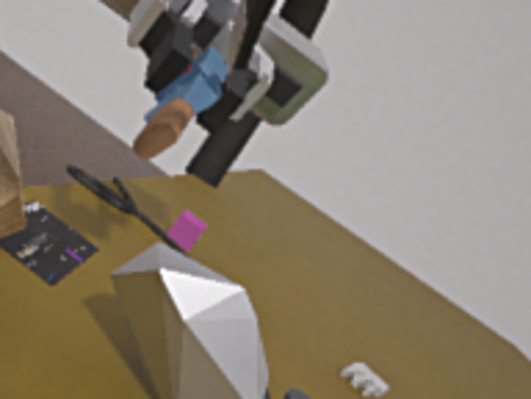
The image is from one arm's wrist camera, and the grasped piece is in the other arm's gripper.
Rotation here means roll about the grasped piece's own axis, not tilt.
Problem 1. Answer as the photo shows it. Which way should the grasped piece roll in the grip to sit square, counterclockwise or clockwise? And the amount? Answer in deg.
Counterclockwise, 13°
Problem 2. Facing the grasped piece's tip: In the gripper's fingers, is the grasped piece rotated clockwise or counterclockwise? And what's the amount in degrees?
Clockwise, 13°
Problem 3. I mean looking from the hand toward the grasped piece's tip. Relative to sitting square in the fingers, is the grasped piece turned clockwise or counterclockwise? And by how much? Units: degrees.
Counterclockwise, 13°
